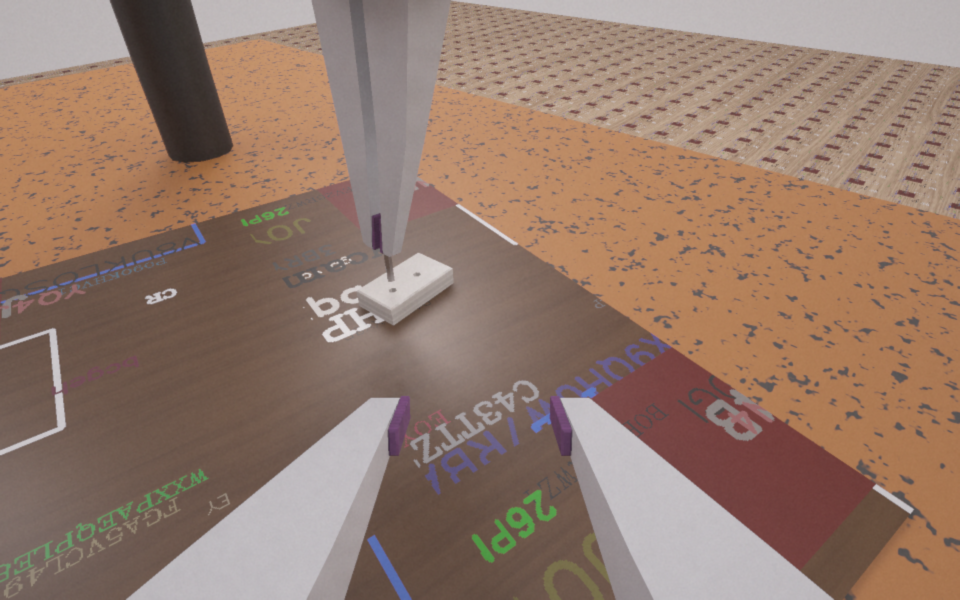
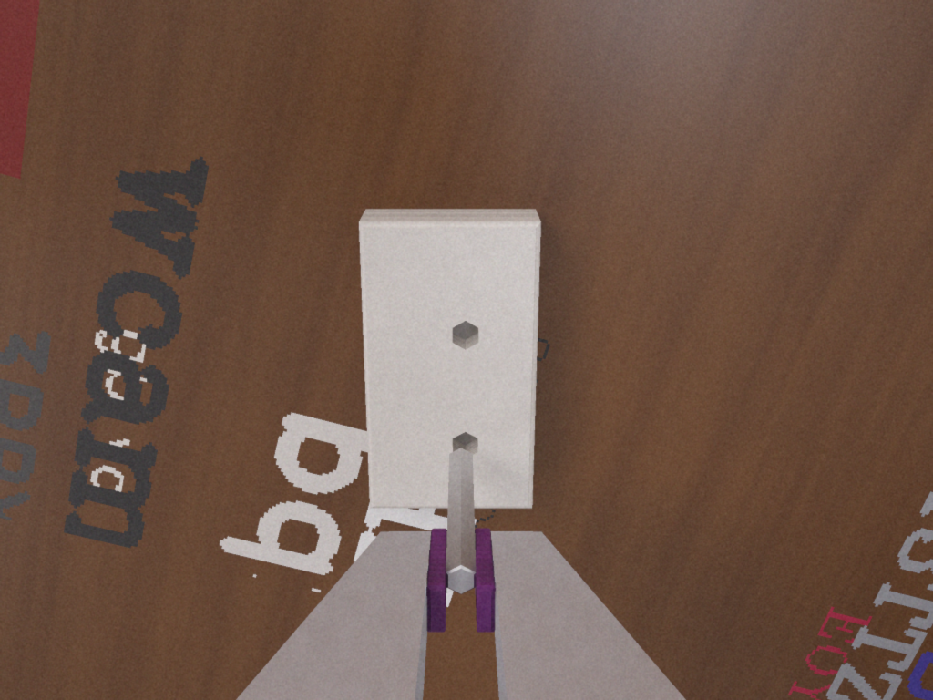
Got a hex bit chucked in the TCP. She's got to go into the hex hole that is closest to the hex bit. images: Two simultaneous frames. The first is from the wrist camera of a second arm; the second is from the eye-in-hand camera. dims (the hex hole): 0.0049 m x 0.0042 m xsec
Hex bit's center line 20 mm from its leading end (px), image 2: [461, 523]
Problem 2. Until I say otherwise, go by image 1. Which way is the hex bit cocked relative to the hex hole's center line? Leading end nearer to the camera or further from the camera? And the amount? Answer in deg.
0 degrees
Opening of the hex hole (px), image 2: [465, 445]
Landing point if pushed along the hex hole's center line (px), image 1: [392, 289]
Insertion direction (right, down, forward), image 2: [0.00, -0.34, 0.94]
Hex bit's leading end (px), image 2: [461, 459]
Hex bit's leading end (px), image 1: [391, 280]
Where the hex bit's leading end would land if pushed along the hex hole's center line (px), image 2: [461, 442]
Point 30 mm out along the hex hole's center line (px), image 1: [386, 243]
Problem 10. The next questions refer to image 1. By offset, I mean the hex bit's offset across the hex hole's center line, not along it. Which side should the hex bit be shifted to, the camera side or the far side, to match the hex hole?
The camera side, 0.8 mm.
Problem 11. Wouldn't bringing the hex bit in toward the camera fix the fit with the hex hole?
Yes
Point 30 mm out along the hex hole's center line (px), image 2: [466, 540]
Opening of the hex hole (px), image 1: [392, 290]
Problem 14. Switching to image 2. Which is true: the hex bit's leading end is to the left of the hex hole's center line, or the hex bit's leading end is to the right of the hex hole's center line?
Left
